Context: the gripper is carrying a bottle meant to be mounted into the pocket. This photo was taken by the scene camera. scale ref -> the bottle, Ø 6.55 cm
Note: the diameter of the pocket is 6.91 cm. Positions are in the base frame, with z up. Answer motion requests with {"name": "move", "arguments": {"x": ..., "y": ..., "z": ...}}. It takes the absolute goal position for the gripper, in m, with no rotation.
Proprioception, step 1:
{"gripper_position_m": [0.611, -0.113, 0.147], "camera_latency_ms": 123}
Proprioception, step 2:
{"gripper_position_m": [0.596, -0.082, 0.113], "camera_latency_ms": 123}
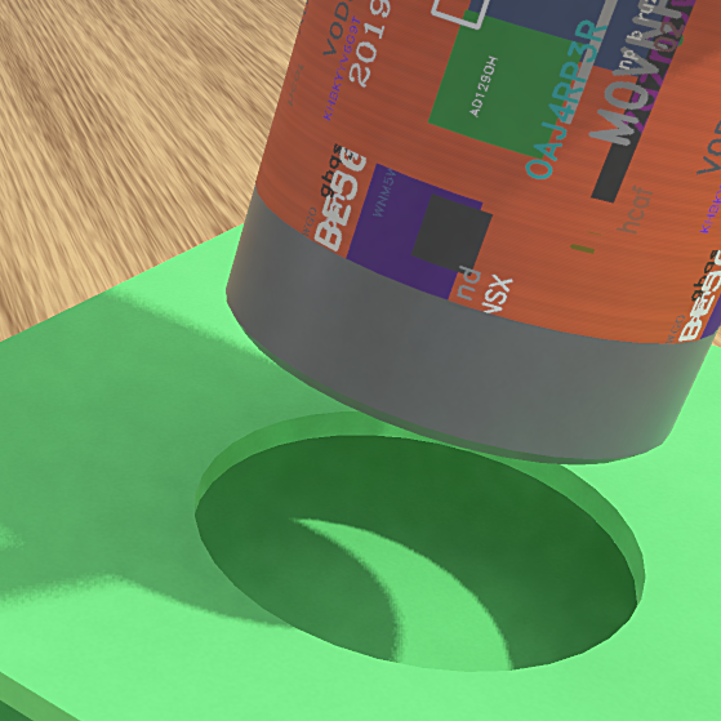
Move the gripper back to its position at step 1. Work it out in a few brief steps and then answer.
Now at [0.596, -0.082, 0.113]
Move by [0.015, -0.031, 0.034]
x: 0.596 + 0.015 = 0.611
y: -0.082 - 0.031 = -0.113
z: 0.113 + 0.034 = 0.147
=> {"name": "move", "arguments": {"x": 0.611, "y": -0.113, "z": 0.147}}

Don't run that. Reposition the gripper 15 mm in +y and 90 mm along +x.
{"name": "move", "arguments": {"x": 0.686, "y": -0.067, "z": 0.113}}

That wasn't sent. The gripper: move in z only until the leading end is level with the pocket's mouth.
{"name": "move", "arguments": {"x": 0.596, "y": -0.082, "z": 0.084}}
